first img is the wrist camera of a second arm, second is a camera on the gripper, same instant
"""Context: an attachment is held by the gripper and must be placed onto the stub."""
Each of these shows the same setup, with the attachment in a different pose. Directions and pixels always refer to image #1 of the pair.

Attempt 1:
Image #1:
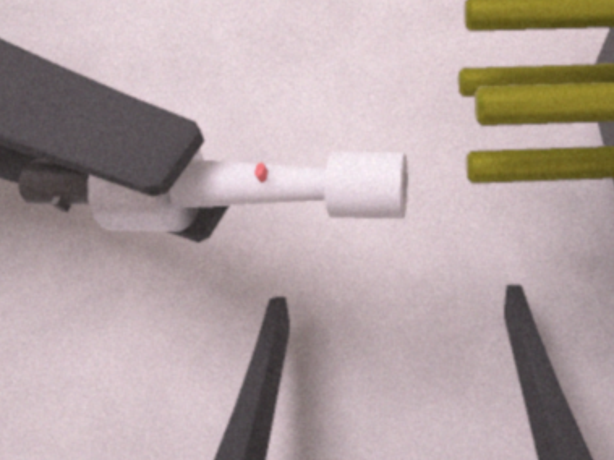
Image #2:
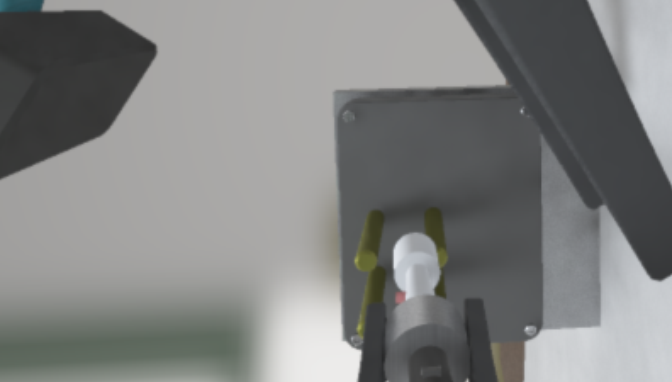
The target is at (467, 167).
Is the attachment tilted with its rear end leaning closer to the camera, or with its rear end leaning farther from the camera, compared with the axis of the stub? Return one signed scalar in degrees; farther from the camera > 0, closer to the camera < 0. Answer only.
5
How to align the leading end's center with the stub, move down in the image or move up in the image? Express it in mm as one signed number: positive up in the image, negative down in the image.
3.1
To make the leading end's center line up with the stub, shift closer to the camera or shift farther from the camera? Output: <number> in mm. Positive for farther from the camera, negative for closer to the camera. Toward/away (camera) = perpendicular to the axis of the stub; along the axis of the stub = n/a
9.2
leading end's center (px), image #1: (404, 185)
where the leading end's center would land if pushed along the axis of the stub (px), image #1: (472, 182)
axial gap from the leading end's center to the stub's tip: 13.1 mm

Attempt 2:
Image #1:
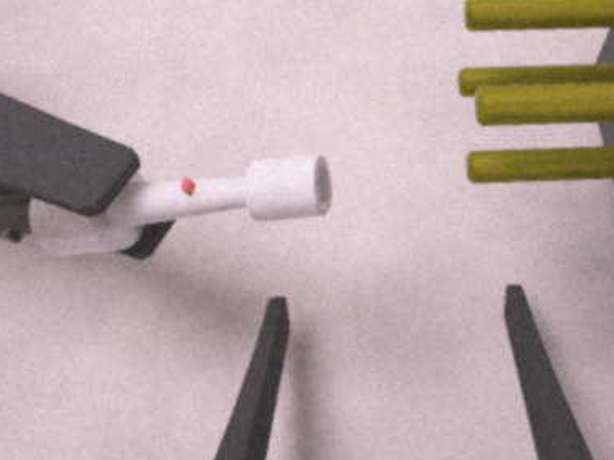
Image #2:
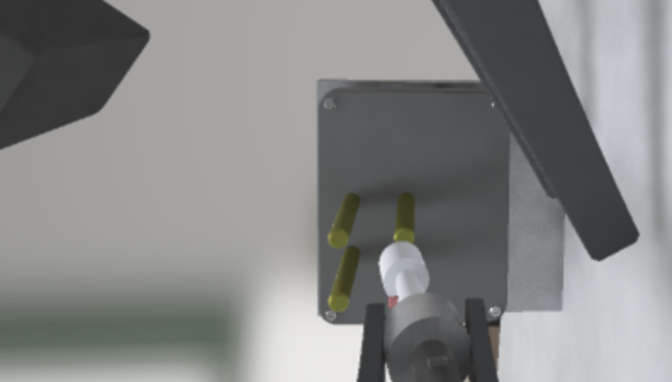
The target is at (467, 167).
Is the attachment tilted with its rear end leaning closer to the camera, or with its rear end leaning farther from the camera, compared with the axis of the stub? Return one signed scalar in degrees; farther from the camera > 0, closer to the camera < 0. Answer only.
7
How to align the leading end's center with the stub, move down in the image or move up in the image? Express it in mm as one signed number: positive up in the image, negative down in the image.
2.5
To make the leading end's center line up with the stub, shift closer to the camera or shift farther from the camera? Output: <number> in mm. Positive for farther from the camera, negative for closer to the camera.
1.8
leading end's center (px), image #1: (323, 184)
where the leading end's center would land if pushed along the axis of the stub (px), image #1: (468, 179)
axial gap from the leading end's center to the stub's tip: 29.9 mm
